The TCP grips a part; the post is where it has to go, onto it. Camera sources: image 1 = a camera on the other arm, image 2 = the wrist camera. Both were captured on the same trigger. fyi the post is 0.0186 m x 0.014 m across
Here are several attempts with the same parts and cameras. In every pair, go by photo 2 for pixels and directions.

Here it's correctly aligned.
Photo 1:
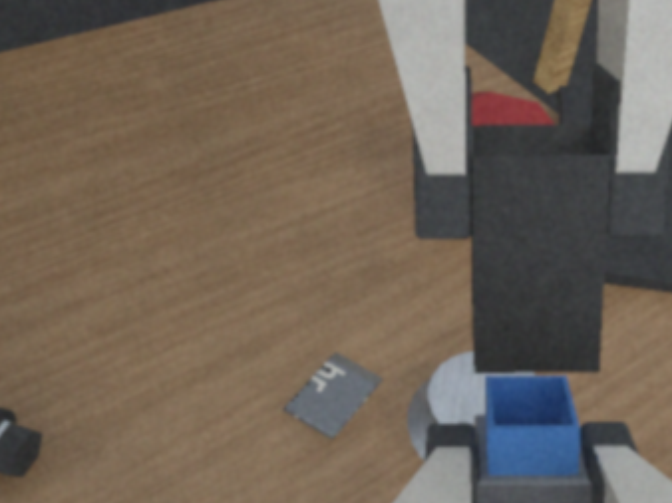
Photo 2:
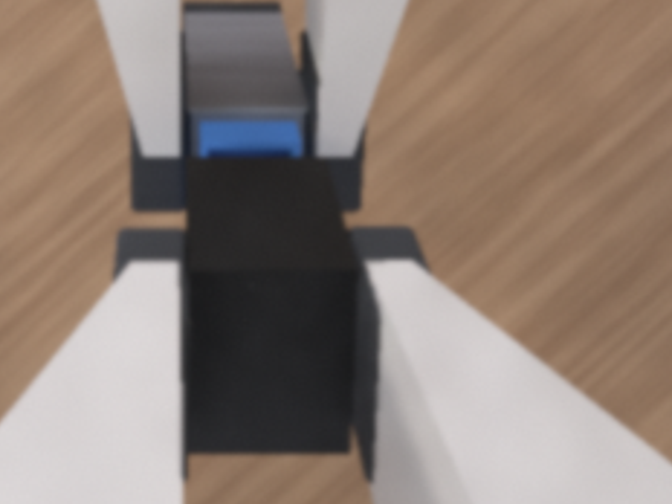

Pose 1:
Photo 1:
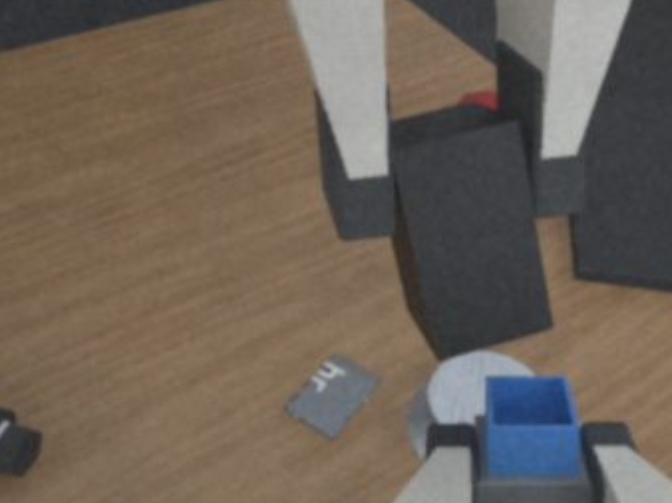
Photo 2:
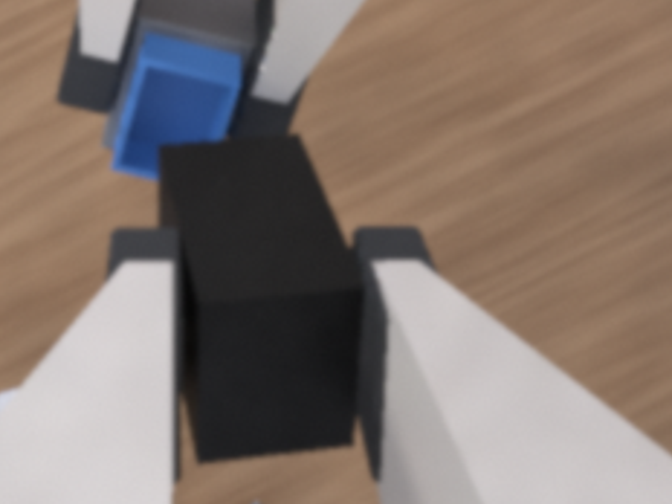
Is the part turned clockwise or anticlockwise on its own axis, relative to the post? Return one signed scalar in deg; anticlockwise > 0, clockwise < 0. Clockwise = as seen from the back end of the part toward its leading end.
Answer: 15
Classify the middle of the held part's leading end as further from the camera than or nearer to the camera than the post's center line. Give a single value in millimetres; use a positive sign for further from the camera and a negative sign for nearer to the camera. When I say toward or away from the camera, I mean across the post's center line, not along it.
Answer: 5.6
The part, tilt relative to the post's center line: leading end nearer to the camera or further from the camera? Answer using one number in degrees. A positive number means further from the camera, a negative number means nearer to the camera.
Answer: -2
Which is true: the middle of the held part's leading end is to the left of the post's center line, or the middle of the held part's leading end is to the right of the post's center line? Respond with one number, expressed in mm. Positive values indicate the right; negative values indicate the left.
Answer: 7.5
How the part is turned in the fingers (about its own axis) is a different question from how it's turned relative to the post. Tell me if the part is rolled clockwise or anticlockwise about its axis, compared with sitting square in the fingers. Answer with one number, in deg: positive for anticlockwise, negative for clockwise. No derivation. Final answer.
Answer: 0
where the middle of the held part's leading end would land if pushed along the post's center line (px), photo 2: (227, 162)
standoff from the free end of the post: 12.8 mm

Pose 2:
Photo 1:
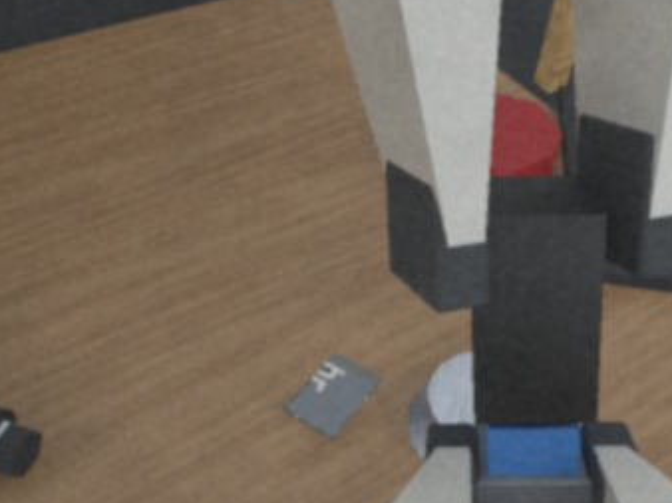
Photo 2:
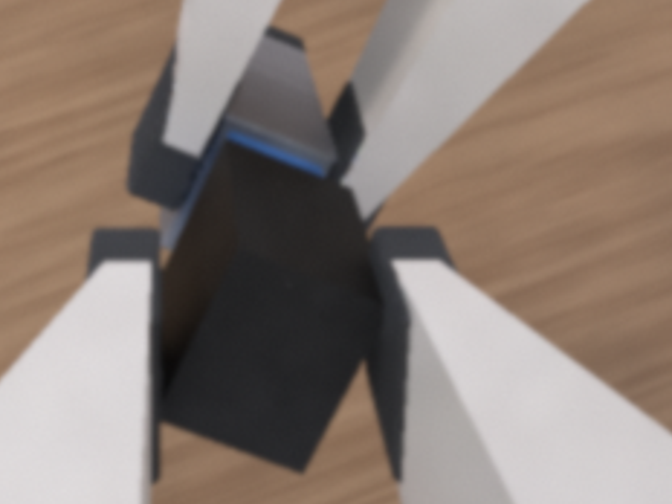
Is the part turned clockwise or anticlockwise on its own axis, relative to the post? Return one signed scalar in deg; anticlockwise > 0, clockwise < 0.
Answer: 0
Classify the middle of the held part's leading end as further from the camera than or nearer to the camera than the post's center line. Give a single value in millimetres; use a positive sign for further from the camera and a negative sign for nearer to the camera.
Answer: -0.2
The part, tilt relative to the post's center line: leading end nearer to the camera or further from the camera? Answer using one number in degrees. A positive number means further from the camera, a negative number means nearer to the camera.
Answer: 0
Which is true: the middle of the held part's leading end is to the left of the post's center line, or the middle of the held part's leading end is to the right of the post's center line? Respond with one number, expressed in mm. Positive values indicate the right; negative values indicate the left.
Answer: 0.1
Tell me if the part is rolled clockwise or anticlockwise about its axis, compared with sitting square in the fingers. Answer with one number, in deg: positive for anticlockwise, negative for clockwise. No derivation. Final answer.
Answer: -24
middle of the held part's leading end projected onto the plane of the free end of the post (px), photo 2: (252, 228)
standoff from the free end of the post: 2.2 mm

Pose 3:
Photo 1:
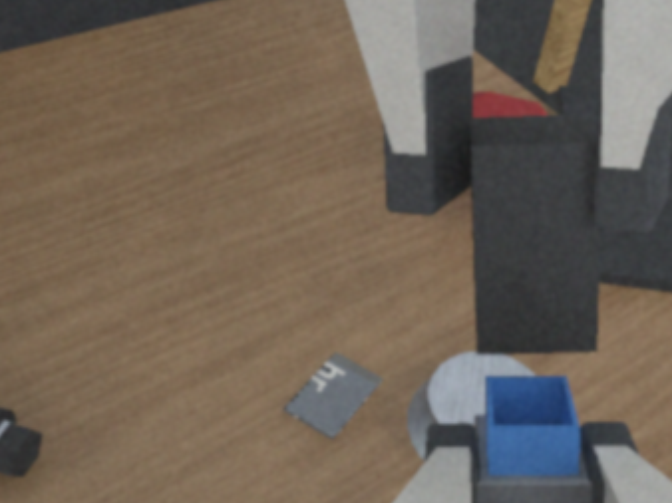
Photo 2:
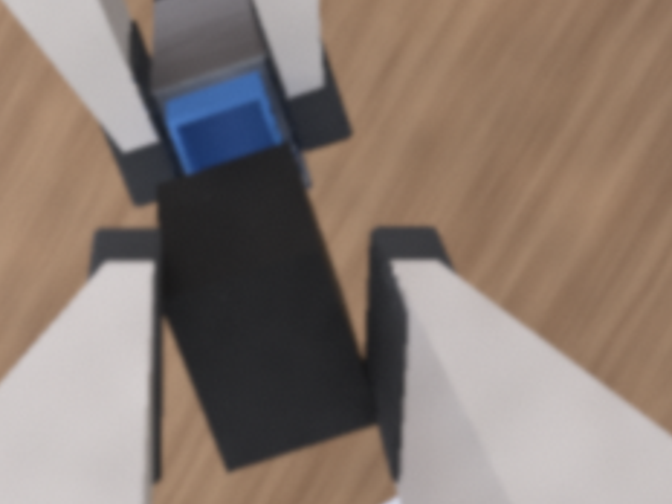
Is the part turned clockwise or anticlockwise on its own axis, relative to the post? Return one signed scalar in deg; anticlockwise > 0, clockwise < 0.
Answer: 0
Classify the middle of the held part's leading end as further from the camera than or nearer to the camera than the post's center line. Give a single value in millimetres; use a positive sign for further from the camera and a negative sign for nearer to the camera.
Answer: 6.2
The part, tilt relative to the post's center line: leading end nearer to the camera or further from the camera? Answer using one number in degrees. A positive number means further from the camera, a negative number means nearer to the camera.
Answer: 0
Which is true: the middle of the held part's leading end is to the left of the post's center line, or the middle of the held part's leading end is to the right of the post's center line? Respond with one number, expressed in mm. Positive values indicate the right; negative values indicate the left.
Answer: 0.8
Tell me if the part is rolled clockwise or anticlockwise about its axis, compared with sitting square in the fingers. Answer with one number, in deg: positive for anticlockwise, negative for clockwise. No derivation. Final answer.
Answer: 19
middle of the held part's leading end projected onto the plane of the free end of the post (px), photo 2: (246, 203)
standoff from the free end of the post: 10.7 mm

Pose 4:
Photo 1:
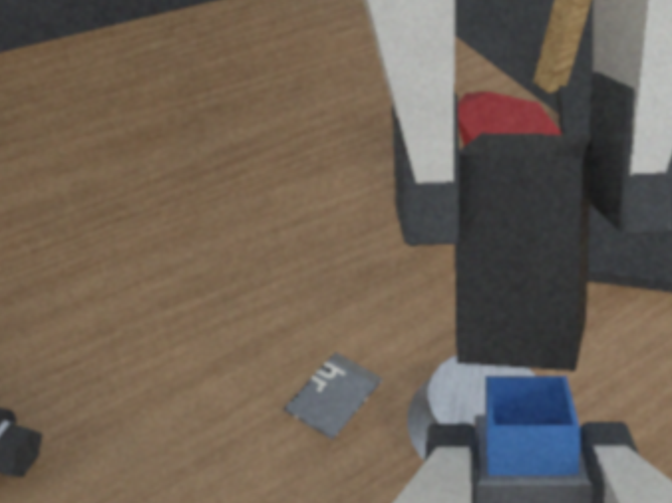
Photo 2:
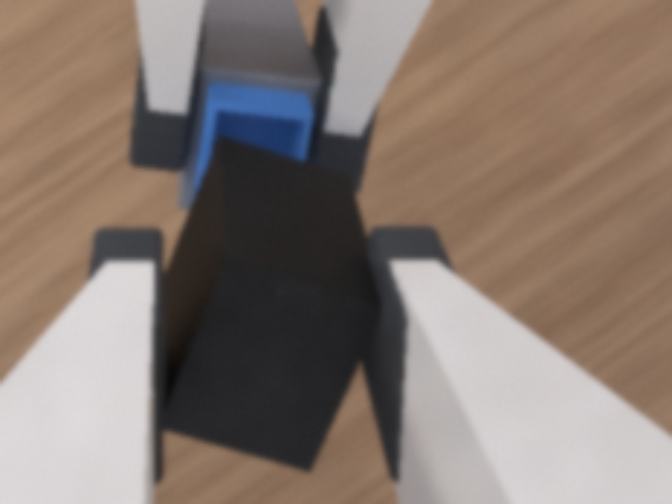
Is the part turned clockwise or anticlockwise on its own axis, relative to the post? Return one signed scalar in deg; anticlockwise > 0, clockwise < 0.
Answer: -11
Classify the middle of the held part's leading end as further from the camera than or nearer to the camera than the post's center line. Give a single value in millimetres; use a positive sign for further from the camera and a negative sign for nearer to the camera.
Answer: 4.9
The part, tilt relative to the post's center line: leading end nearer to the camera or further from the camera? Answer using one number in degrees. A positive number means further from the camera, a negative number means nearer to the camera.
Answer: -3
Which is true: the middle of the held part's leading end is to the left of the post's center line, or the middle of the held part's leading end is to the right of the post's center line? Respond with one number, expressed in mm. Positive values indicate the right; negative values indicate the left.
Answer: -0.8
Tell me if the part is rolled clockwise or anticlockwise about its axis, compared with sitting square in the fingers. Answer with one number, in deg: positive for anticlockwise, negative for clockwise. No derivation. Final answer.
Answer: -19
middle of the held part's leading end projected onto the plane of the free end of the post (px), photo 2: (251, 202)
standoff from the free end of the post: 8.4 mm

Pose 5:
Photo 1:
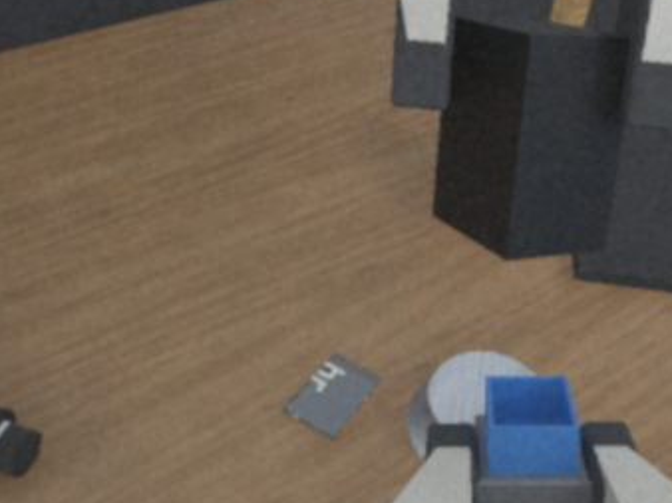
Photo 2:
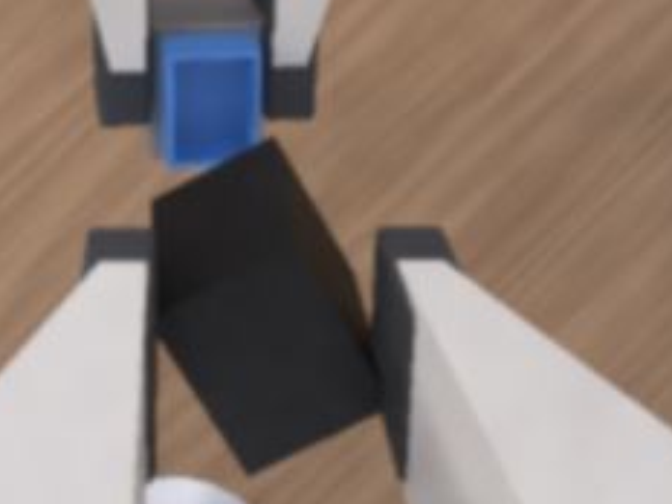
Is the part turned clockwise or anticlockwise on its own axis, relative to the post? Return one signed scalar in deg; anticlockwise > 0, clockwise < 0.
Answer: 30
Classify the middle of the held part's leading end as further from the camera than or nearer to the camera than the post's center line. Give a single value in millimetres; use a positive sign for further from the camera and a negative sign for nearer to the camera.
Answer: 8.6
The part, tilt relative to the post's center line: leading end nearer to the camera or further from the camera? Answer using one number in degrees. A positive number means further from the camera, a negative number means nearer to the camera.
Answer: 2
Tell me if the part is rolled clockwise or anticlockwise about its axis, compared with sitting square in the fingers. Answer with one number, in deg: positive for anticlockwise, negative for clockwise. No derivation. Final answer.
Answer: 30
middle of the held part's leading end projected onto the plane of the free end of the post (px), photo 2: (227, 161)
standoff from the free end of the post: 26.0 mm
